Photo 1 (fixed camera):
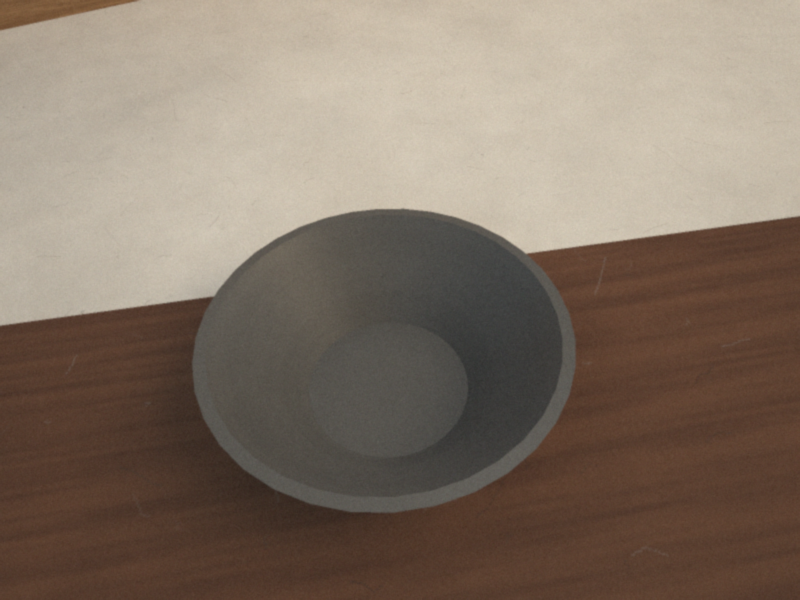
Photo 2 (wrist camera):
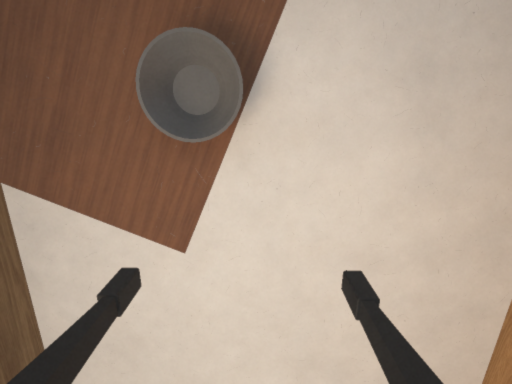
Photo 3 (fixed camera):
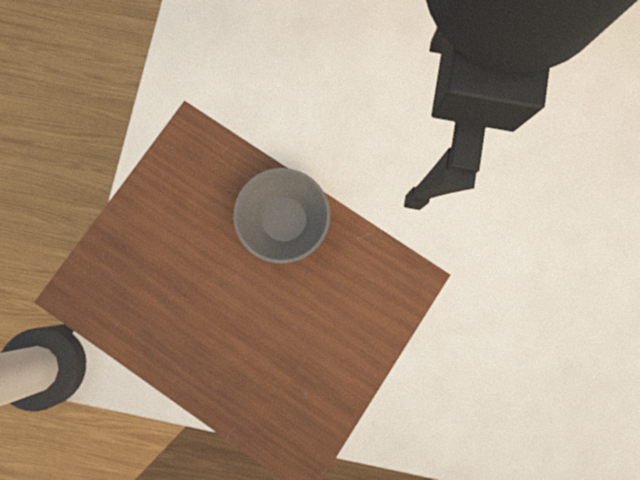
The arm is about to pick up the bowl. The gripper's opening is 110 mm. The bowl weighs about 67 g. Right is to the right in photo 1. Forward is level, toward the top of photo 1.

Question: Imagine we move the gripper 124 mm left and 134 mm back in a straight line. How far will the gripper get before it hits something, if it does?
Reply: All the way
